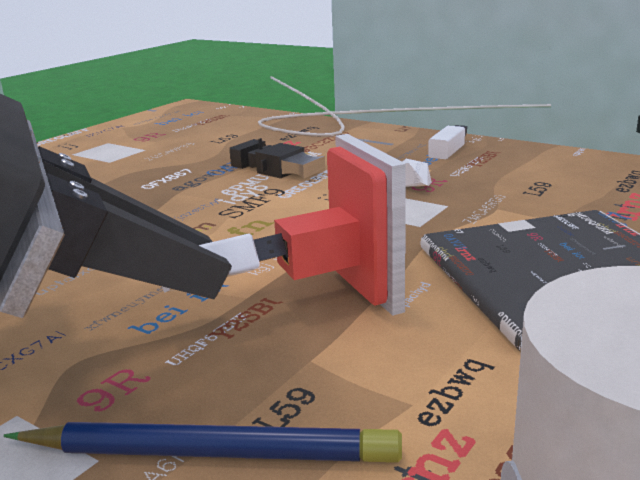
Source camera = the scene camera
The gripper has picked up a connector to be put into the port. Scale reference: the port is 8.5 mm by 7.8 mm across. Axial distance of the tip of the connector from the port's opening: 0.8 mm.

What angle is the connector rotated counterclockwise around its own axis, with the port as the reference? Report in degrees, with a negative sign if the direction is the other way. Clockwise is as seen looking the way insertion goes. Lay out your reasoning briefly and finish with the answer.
Across its tip, its midline runs from x=278, y=234 to x=284, y=255
Matched to the port, that would run from x=280, y=234 to x=282, y=254
So it's rolled about 30° counterclockwise
So: +30
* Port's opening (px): x=283, y=249
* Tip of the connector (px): x=281, y=244
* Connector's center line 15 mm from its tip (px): x=243, y=254
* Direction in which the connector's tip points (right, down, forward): [0.89, -0.22, 0.41]
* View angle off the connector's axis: 69°
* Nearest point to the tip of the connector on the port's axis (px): x=282, y=250
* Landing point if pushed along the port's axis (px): x=283, y=244
